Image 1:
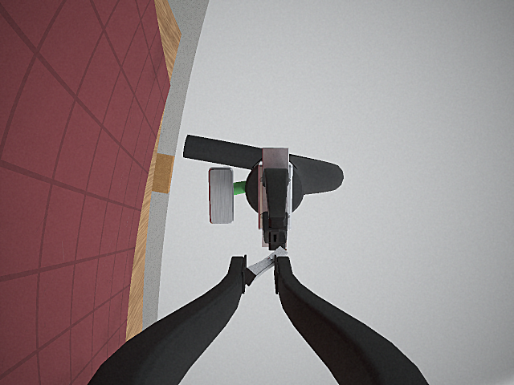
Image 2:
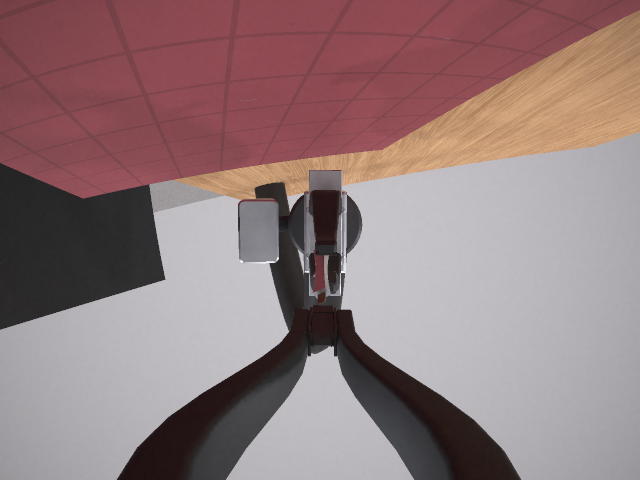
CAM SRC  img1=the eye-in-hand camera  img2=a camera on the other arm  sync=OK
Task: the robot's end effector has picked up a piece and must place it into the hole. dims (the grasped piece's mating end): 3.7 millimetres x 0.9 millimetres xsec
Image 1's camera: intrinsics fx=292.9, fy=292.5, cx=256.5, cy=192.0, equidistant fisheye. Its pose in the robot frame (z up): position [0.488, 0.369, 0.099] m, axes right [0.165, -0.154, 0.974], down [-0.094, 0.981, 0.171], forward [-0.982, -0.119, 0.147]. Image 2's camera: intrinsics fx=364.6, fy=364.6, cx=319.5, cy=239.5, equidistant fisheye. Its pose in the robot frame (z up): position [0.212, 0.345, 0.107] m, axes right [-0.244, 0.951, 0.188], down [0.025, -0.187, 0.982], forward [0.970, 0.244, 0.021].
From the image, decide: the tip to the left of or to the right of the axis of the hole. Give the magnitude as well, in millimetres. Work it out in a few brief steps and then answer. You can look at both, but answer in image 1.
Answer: Tip at [285, 250], hole at [274, 238]
Gap along the axis ≈ 20.2 mm
Pushed straight in, it lands at [283, 237]
Its miss has a component of 8.9 px right
Scale that way ≈ 1.88 px/mm
Offset = 8.9 / 1.88 = 4.7 mm
Answer: 4.7 mm right
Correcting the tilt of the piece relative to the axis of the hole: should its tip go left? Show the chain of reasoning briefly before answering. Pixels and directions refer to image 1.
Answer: Tip at [285, 250]
30 mm back along its center line: [251, 274]
If it were straight, that would be at [288, 279]
The difference has a component of 36.6 px left
At about 2.68 px/mm, that's 36.6 / 2.68 = 13.7 mm
Its back end leans asin(13.7 / 30) = 27° that way, so its tip points right
Answer: yes
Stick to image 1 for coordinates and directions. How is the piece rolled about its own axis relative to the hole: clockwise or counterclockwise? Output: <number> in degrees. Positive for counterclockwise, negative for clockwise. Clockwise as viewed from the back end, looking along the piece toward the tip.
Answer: -31
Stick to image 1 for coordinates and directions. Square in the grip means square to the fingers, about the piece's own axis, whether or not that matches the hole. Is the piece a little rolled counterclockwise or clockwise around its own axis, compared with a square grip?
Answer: clockwise
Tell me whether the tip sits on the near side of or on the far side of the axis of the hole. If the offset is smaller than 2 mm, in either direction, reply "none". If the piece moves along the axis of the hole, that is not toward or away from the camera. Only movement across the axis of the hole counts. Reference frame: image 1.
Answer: none
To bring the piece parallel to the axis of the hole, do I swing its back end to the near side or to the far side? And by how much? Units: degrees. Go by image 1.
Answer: 4 degrees to the far side
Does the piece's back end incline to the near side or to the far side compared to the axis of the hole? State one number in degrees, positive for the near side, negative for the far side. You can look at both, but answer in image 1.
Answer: +4
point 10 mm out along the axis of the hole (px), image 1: [275, 244]
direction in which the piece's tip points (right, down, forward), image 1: [0.50, -0.13, 0.85]
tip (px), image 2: [321, 302]
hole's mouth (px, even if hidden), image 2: [322, 310]
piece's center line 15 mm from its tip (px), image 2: [321, 277]
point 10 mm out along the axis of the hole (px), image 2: [323, 301]
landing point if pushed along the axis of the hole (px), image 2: [321, 322]
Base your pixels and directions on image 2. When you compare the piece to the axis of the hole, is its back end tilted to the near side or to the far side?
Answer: near side
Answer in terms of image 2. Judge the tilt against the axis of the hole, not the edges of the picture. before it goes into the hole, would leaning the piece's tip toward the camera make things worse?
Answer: no
